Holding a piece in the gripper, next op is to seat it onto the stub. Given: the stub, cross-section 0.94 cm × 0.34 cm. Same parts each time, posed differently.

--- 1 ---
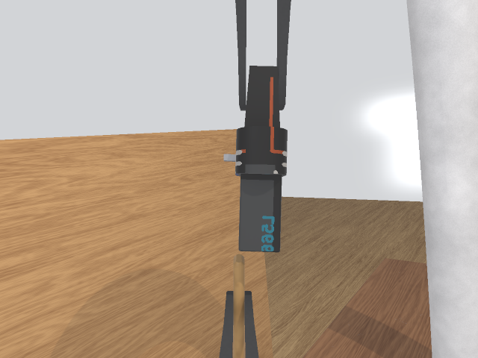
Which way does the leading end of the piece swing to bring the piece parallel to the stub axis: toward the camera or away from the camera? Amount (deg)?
away, 8°
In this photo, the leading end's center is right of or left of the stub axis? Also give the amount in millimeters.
right, 5.9 mm
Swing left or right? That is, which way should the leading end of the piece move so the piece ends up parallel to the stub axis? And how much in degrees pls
right, 1°
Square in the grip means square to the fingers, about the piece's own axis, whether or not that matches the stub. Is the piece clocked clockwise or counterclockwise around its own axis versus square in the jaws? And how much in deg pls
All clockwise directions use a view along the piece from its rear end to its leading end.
0°
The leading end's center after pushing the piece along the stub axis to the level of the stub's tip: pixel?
[258, 258]
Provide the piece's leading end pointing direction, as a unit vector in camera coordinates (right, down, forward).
[-0.03, 1.00, -0.04]

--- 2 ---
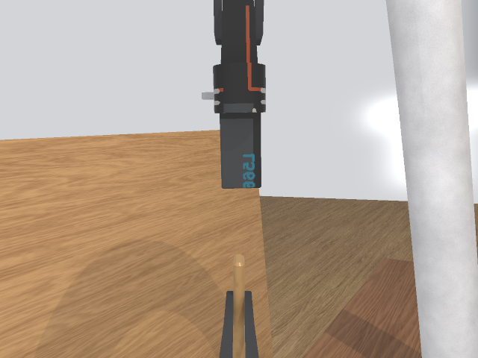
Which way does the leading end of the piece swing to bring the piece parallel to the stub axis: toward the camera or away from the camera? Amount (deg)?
toward, 5°
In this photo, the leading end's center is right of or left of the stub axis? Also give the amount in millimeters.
right, 0.5 mm
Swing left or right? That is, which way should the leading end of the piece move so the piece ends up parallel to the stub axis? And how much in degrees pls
left, 1°
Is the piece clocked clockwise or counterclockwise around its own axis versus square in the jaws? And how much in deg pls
0°
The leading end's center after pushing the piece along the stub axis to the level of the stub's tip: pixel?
[240, 252]
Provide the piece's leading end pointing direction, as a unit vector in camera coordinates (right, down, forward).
[0.02, 0.98, 0.19]

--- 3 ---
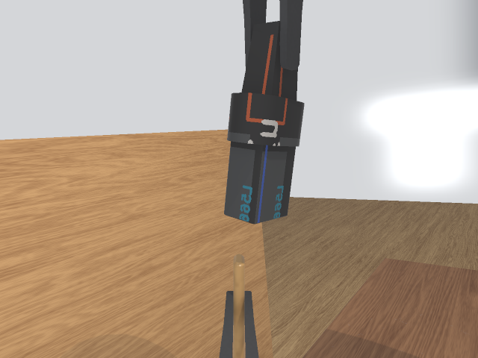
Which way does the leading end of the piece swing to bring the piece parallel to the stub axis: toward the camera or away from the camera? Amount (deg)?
toward, 3°
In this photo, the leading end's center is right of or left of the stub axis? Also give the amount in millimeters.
right, 5.3 mm
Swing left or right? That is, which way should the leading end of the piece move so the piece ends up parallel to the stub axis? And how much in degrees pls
right, 6°
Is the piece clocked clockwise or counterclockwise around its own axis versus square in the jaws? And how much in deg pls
counterclockwise, 4°
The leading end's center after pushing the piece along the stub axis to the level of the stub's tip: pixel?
[256, 258]
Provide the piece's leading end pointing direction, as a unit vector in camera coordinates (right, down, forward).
[-0.10, 0.98, 0.15]

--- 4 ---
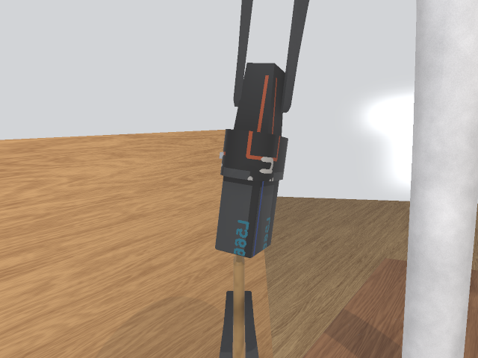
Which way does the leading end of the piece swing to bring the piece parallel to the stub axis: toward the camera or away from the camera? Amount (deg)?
away, 1°
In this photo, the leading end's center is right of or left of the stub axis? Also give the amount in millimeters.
right, 1.6 mm
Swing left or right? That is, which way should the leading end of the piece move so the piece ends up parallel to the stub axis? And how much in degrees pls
right, 7°
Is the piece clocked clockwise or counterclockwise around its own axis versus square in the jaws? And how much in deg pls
clockwise, 24°
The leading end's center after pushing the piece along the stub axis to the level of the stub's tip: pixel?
[244, 258]
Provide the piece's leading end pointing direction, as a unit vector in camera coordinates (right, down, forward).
[-0.12, 0.99, 0.09]

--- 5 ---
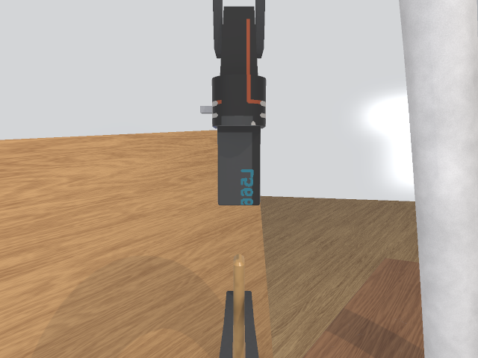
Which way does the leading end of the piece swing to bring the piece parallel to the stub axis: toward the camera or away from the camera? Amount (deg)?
0°
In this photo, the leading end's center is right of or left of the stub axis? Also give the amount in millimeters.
0.0 mm
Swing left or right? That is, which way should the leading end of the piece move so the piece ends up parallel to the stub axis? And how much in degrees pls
0°
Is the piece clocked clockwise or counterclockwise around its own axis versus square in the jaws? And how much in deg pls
0°
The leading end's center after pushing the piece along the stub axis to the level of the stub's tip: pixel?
[239, 258]
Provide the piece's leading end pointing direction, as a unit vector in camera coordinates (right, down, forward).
[0.00, 0.99, 0.10]

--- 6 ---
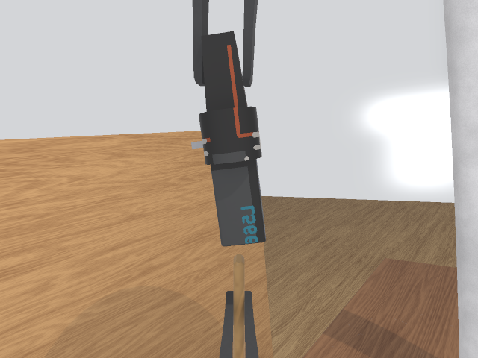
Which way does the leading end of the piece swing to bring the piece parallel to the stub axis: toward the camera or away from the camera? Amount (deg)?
toward, 1°
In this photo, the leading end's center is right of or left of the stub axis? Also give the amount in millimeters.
right, 1.7 mm
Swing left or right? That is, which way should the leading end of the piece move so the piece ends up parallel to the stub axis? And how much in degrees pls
left, 7°
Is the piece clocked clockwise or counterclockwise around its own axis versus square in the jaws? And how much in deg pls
counterclockwise, 4°
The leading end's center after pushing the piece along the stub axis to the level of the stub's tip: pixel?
[244, 266]
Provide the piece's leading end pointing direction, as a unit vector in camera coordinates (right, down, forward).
[0.13, 0.99, 0.12]

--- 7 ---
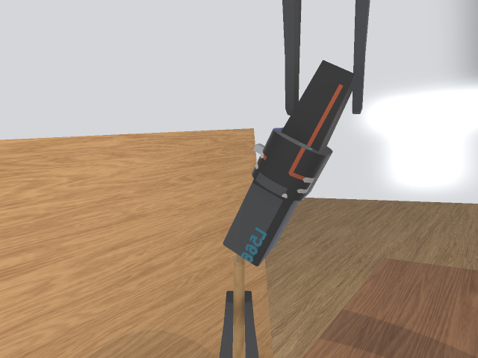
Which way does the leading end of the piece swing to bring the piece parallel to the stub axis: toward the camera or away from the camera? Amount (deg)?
toward, 14°
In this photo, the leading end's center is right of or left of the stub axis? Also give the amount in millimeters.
right, 3.4 mm
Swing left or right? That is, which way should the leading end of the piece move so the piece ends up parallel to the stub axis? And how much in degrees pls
right, 24°
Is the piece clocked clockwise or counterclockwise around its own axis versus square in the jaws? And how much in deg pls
clockwise, 1°
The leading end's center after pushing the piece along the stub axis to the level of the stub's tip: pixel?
[250, 261]
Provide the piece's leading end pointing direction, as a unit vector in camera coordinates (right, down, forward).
[-0.40, 0.86, 0.31]

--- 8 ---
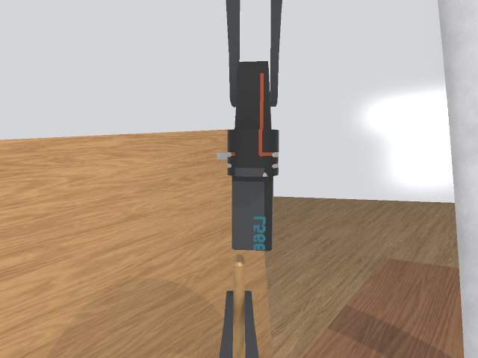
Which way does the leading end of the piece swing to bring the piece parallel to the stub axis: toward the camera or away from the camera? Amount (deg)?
0°
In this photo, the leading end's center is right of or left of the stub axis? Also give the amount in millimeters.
right, 4.6 mm
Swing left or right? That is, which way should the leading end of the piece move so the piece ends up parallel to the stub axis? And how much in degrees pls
0°
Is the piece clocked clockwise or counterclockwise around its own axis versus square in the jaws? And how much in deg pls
0°
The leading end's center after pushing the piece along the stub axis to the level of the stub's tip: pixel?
[253, 254]
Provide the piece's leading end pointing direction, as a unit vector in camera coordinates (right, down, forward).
[0.00, 0.99, 0.10]
